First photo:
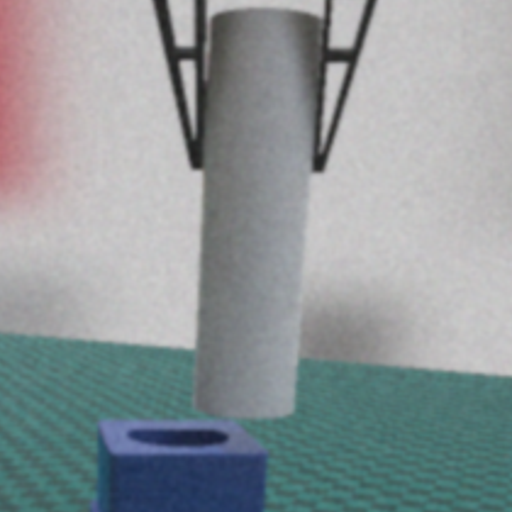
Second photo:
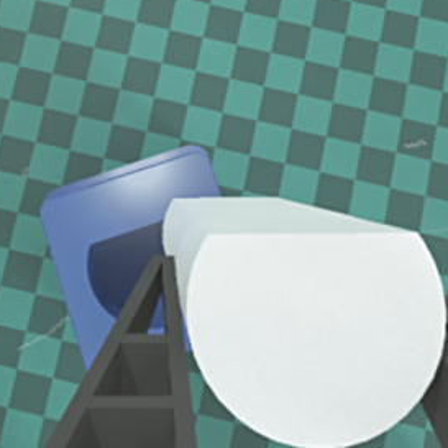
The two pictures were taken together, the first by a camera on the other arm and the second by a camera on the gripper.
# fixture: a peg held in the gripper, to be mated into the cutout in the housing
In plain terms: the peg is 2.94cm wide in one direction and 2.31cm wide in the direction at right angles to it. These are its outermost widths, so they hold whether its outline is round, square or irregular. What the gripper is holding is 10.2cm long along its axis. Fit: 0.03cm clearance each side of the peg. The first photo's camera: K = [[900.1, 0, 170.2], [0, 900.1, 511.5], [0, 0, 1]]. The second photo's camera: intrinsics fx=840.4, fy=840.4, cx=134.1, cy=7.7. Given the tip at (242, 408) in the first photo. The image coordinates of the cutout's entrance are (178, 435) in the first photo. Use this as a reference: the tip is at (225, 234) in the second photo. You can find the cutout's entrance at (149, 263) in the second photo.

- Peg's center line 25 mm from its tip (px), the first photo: (247, 321)
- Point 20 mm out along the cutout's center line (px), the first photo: (180, 366)
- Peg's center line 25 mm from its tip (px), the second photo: (238, 245)
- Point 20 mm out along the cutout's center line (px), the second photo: (150, 274)
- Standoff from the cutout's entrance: 7.8 mm
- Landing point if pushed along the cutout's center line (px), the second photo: (222, 232)
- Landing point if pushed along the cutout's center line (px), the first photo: (241, 434)

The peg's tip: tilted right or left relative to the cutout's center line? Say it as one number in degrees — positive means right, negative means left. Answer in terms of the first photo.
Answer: 0

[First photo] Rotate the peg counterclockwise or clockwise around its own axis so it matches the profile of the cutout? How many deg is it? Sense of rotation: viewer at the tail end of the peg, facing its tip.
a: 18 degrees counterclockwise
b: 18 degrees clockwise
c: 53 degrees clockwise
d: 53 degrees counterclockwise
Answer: a

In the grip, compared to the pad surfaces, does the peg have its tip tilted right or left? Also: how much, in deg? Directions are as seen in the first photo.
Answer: 0 degrees

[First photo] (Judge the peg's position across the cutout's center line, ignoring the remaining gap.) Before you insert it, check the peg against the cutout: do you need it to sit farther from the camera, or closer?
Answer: Closer

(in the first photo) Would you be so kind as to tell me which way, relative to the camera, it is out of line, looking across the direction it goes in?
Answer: Away from the camera
